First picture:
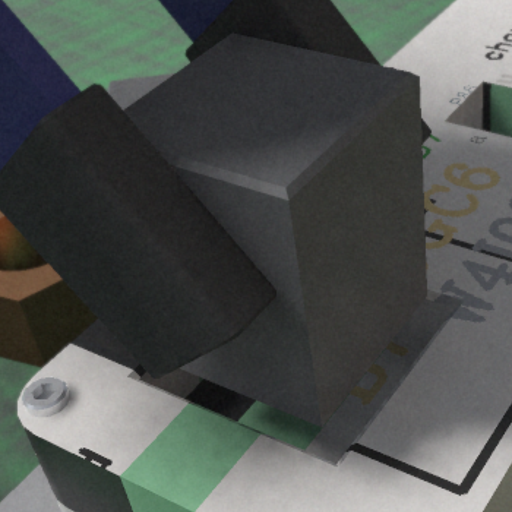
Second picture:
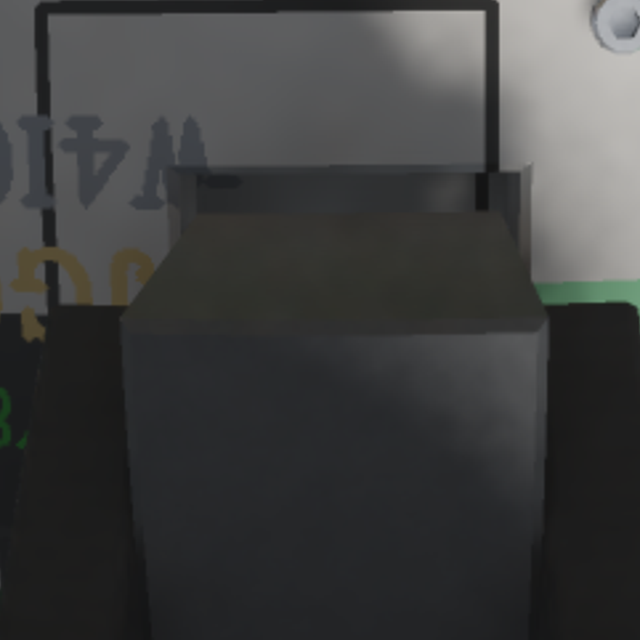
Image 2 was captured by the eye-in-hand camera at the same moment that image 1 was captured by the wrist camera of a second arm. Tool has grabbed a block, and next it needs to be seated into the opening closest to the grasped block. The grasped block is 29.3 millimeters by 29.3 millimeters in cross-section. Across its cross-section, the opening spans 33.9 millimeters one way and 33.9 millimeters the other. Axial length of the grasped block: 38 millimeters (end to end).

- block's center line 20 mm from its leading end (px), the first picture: (274, 220)
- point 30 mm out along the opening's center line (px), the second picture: (340, 457)
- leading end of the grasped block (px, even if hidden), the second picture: (350, 354)
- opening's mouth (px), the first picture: (299, 337)

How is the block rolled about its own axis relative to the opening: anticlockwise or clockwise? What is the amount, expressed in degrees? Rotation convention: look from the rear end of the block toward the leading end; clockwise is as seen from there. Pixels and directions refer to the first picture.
0°
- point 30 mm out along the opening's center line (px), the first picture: (272, 166)
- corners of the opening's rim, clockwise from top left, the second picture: (176, 176), (521, 173), (516, 490), (191, 490)

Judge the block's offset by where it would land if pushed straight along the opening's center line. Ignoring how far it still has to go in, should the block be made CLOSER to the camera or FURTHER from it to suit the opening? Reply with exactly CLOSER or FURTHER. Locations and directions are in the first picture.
CLOSER

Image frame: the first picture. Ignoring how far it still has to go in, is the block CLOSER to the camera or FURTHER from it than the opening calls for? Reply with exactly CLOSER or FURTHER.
FURTHER
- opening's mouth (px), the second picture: (350, 340)
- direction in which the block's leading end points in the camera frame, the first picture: [0.07, 0.75, 0.66]
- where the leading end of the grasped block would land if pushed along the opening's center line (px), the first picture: (293, 335)

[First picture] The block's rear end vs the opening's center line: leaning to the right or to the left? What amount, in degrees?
0°

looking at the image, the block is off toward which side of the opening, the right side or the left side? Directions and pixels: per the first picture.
the left side

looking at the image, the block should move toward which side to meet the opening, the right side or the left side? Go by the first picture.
the right side
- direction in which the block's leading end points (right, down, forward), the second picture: [0.02, -0.04, 1.00]
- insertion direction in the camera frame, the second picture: [0.02, -0.04, 1.00]
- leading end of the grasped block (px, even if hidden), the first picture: (292, 329)
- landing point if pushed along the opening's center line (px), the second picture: (351, 350)
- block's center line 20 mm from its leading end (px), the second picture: (344, 427)
